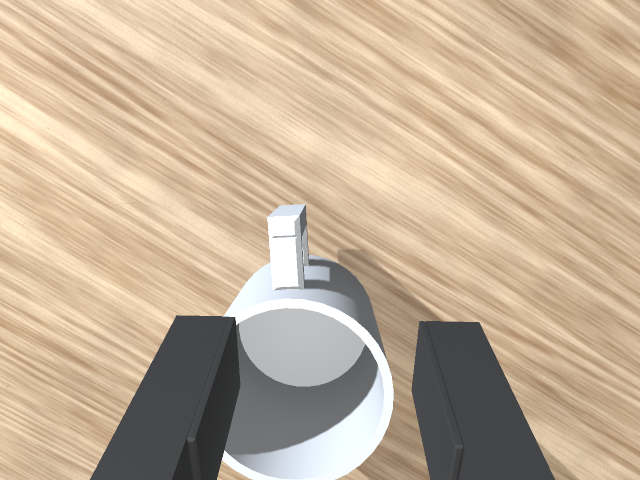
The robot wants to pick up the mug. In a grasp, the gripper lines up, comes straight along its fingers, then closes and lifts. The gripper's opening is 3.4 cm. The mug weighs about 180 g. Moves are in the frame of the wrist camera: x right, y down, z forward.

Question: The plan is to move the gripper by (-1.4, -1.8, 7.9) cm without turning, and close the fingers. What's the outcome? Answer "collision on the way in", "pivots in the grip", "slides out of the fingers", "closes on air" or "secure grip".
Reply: closes on air
